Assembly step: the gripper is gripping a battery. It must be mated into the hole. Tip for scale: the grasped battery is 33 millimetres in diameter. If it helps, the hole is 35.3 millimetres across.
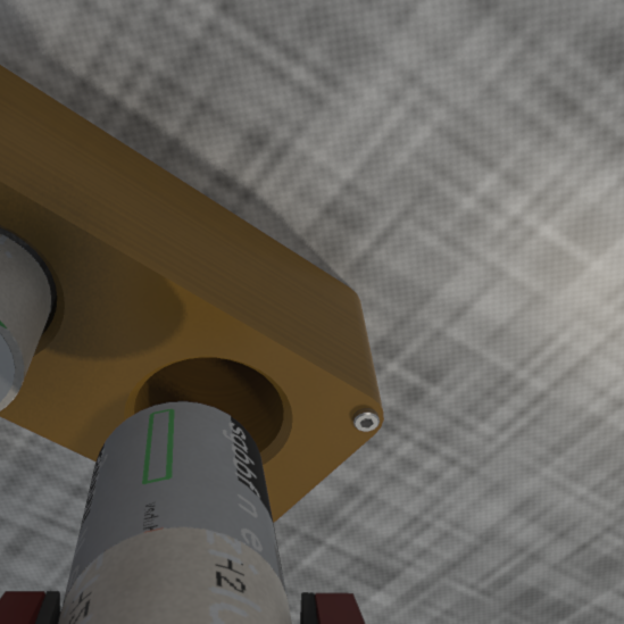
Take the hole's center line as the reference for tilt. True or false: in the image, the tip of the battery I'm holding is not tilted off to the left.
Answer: False
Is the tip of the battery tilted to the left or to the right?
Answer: The tip is tilted to the left.
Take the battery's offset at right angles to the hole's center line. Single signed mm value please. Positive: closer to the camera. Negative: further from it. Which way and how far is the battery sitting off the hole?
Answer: 10.7
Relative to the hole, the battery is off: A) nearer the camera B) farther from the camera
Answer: A
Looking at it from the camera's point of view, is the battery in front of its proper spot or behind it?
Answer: front
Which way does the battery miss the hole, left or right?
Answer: left
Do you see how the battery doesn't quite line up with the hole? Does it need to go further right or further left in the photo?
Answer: It needs to go further right.
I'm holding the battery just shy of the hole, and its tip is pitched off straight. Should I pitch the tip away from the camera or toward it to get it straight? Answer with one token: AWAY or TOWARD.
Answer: TOWARD
